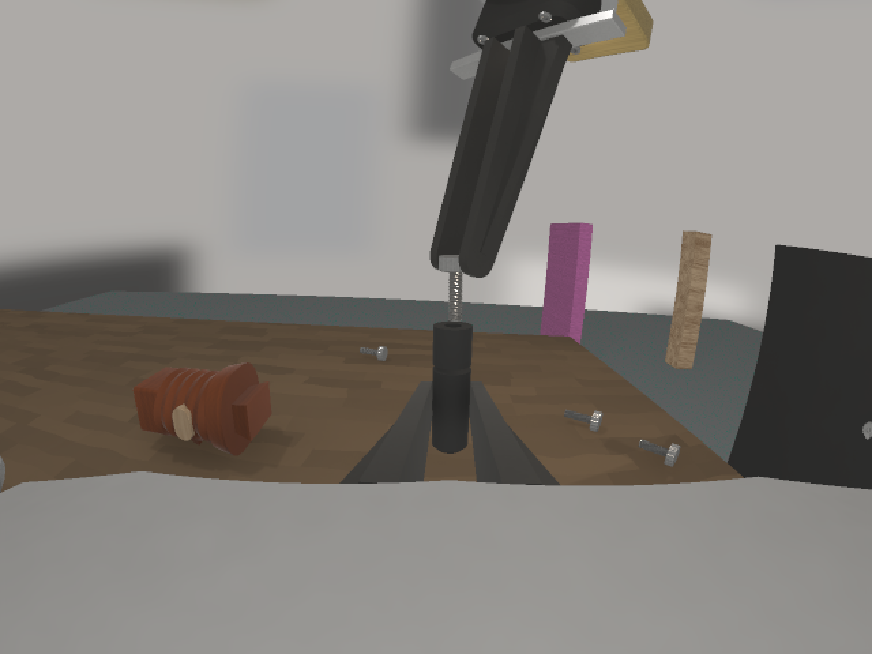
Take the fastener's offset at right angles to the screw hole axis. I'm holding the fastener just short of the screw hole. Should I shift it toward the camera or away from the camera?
I should shift it toward the camera.

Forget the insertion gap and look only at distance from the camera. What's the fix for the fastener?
Move it toward the camera.
